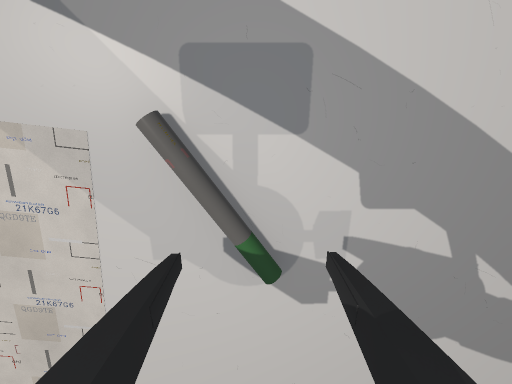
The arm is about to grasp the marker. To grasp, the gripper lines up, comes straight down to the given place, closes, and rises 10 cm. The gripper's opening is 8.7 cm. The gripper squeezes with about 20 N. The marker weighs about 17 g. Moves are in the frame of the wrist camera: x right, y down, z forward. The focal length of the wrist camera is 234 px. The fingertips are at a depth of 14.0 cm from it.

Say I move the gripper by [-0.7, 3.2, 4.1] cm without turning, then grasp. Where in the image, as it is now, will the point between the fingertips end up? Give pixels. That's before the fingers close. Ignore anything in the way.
[245, 284]

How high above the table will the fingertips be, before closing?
0.8 cm

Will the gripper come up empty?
Yes.
